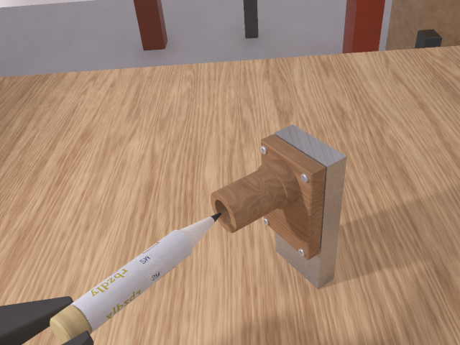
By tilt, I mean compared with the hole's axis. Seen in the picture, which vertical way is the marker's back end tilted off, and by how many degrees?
Down, 8°
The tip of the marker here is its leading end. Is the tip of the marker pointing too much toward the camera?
No
